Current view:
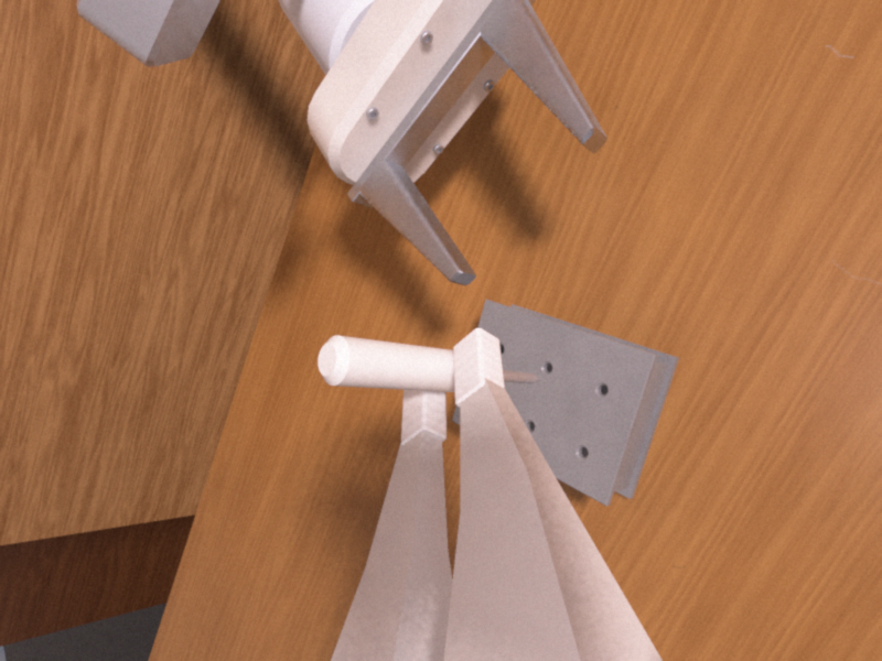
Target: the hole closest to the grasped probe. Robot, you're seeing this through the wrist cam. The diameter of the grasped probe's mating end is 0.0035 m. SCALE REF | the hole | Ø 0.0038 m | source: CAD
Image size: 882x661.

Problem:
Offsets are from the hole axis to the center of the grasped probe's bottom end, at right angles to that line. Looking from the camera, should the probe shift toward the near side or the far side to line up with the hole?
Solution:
Near side
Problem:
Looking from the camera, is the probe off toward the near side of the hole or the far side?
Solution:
Far side
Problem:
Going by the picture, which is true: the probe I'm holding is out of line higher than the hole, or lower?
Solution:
higher
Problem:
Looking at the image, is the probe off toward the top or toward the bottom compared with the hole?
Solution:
It's off toward the top of the image.
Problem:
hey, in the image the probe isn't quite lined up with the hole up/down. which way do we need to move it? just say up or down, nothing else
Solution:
down
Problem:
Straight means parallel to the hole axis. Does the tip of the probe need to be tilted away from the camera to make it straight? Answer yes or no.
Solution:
yes
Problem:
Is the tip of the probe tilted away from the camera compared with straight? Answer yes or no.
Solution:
no
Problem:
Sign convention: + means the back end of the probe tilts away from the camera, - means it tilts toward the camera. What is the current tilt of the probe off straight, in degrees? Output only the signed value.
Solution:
+2
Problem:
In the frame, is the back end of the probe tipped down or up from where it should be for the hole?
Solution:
up
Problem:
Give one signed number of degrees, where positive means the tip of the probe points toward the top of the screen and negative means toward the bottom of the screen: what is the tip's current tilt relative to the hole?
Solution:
-2
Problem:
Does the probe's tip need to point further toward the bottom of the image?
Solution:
No
